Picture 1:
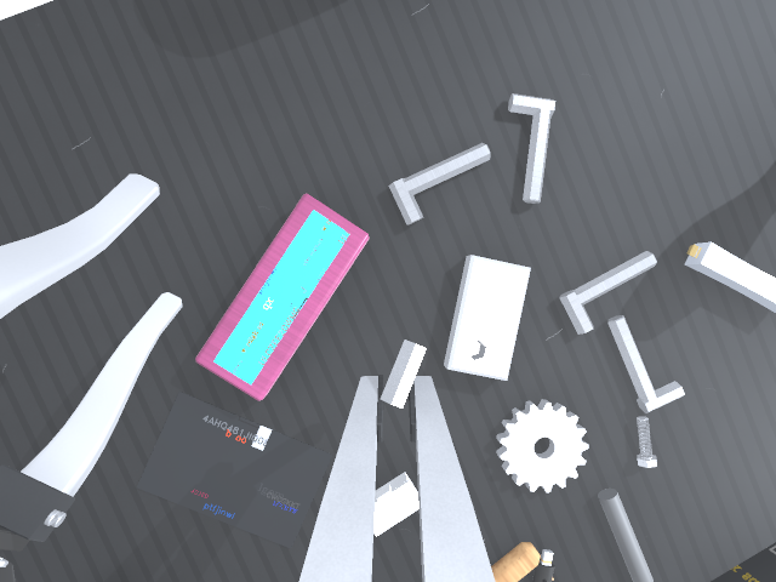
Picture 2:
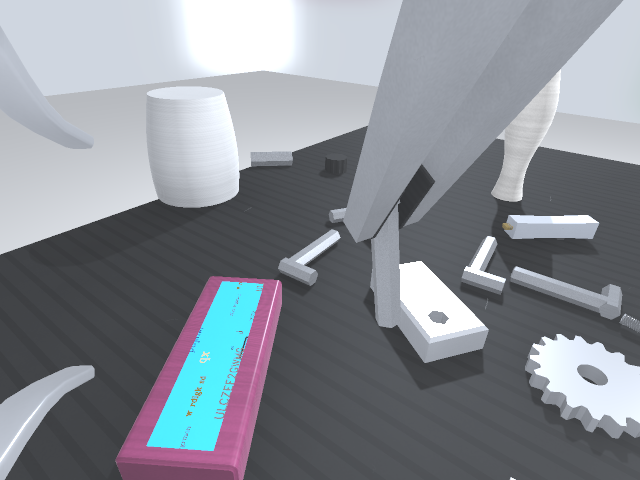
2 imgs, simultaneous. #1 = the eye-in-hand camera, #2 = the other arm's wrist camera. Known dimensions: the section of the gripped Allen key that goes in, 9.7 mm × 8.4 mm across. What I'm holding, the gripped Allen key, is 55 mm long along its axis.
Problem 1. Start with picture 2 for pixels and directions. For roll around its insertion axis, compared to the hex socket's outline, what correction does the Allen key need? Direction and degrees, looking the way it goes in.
Counterclockwise 10.9°
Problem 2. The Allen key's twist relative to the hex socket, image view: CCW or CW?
CW
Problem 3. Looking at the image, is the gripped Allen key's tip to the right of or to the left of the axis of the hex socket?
Left
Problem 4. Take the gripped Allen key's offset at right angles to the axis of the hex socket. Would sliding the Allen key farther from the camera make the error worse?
No
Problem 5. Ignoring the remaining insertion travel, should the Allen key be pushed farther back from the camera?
Yes.
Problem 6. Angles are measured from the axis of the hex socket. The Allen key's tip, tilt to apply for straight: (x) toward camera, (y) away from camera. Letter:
y
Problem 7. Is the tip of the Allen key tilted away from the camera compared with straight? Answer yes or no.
no
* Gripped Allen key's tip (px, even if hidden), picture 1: [396, 383]
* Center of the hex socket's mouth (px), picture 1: [476, 350]
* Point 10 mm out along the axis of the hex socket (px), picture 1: [481, 353]
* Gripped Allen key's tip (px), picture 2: [388, 321]
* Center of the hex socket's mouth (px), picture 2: [438, 317]
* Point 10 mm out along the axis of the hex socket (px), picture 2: [442, 300]
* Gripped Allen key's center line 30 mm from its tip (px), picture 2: [385, 249]
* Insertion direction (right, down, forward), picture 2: [-0.03, 0.87, 0.50]
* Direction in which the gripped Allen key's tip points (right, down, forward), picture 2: [0.10, 0.91, 0.40]
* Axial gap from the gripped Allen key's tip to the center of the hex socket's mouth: 24.0 mm
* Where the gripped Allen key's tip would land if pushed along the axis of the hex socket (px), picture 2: [381, 366]
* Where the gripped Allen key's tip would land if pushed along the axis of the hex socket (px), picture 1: [393, 373]
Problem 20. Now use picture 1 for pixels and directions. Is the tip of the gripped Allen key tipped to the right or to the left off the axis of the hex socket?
Right
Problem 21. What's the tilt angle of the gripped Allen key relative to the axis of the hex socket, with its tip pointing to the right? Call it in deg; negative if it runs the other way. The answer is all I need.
3.6
